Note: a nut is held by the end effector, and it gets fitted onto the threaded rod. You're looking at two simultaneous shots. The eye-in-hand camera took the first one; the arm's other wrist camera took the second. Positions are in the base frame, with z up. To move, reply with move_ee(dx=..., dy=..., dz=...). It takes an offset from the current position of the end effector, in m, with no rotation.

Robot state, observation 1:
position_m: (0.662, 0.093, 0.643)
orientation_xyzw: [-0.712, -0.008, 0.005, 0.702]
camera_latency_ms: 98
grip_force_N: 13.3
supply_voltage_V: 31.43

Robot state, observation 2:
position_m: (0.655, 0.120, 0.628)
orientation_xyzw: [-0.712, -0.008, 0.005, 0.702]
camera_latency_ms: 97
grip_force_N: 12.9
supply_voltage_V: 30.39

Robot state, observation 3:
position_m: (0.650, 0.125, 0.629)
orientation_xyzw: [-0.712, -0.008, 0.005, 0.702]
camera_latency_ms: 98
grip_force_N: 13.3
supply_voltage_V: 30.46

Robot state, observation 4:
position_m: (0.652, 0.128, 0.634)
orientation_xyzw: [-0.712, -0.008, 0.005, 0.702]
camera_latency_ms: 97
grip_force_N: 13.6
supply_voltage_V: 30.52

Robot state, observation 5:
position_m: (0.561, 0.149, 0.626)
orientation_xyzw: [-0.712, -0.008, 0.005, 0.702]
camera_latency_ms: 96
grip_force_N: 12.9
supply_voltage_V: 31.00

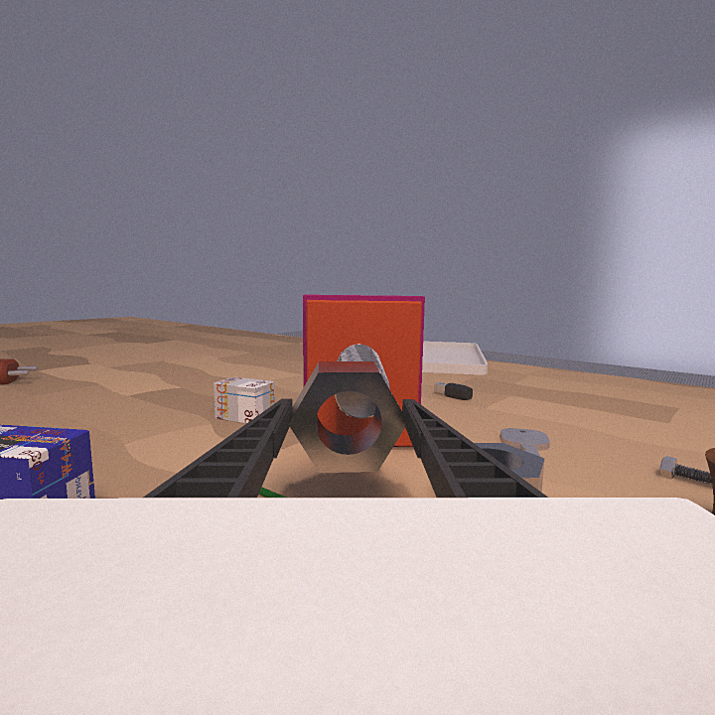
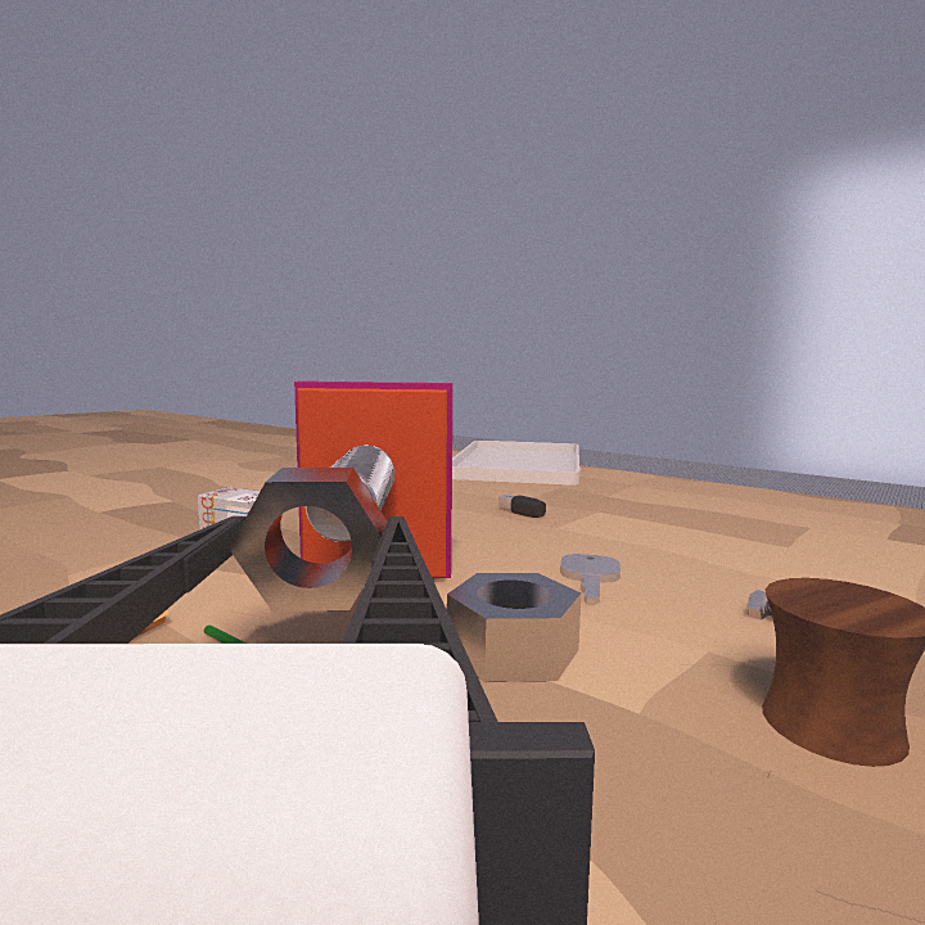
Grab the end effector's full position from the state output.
(0.561, 0.149, 0.626)

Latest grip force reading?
12.9 N

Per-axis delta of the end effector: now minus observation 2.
(-0.094, 0.029, -0.002)
